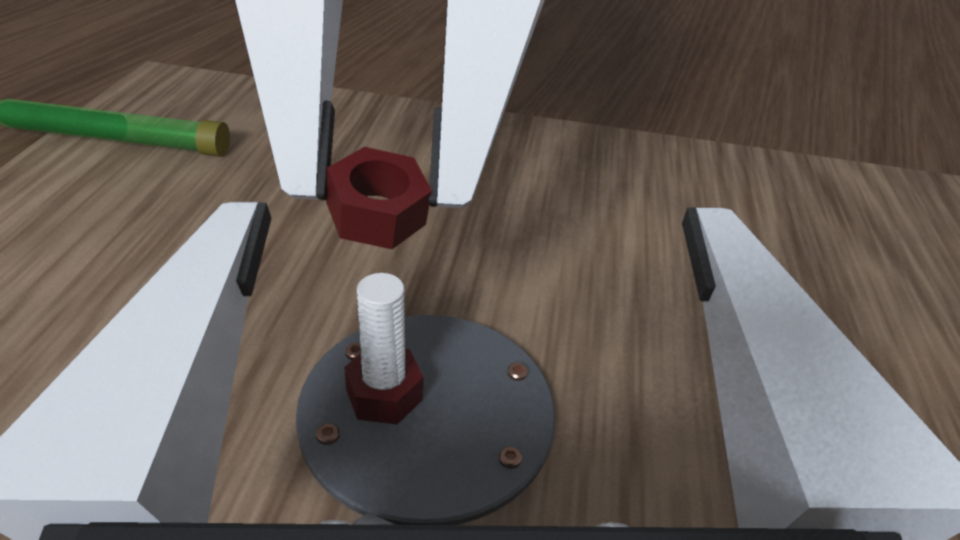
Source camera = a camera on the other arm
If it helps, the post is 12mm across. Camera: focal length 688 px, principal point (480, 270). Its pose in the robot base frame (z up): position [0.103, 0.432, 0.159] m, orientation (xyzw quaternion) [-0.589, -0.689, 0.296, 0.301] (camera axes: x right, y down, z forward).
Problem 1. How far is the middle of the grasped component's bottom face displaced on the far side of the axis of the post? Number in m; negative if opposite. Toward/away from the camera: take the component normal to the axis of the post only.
-0.004

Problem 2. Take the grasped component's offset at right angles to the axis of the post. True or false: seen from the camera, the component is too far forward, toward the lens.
True

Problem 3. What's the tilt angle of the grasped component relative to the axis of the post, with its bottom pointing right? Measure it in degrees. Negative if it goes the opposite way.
-6

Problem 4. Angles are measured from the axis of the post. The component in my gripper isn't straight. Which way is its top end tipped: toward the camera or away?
Toward the camera.

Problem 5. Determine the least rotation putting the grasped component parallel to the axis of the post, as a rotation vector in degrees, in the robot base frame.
[7, -6, 0]

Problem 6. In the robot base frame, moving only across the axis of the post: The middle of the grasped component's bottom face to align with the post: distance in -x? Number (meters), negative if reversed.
0.004
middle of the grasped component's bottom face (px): (376, 215)
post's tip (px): (380, 287)
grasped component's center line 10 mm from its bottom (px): (379, 180)
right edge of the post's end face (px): (404, 286)
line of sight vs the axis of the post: 48°
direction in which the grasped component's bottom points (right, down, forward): [-0.18, 0.67, 0.72]

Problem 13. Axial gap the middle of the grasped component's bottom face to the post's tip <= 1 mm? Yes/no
no
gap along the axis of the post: 0.025 m
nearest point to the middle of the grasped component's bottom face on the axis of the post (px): (377, 204)
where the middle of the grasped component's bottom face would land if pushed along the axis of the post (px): (379, 298)
